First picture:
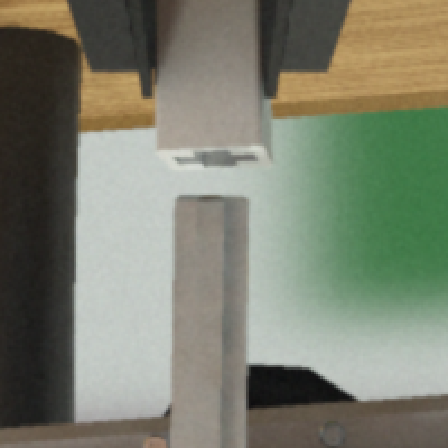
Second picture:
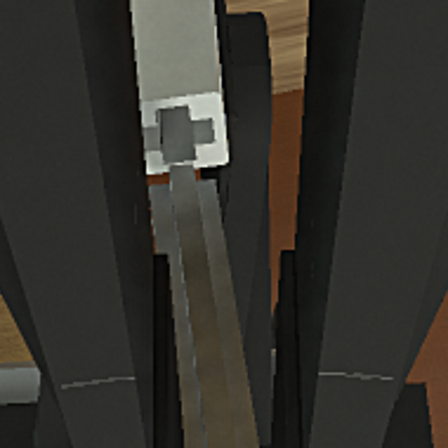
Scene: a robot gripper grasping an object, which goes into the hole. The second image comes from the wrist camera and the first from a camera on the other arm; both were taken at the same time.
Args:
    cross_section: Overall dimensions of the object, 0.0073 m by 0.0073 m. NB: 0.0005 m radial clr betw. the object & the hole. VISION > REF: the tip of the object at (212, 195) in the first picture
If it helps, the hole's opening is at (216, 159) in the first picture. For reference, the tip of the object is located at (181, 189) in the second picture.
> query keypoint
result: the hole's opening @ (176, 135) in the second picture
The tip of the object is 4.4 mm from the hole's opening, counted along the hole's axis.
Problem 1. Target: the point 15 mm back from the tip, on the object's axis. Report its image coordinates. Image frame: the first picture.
(210, 346)
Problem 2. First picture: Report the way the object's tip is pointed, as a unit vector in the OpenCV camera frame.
[0.02, -1.00, 0.00]
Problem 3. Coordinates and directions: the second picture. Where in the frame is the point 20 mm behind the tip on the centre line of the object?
(201, 322)
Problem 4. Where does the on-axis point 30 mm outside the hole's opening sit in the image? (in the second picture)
(194, 374)
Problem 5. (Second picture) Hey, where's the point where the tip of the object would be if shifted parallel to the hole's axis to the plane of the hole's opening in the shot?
(179, 157)
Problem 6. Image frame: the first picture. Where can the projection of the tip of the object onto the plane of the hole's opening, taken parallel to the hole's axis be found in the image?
(211, 152)
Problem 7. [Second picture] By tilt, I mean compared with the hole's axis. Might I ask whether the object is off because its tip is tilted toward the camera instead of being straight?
No
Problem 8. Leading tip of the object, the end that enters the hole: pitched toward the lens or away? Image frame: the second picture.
Away
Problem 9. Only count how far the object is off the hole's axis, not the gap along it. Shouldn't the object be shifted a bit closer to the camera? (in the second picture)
Yes
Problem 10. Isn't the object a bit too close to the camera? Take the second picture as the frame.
No
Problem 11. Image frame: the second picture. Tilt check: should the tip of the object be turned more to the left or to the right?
right
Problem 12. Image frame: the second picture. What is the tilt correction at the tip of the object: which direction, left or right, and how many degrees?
Right, 3°
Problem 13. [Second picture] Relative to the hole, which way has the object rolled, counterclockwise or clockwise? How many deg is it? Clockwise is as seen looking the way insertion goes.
5° clockwise
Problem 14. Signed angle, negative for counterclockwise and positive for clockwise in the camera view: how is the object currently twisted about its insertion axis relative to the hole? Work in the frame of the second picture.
5°
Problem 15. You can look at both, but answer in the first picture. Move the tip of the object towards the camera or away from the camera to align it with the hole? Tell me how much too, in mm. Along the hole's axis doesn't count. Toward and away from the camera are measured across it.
3 mm away
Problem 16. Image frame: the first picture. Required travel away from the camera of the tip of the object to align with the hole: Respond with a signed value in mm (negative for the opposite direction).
3
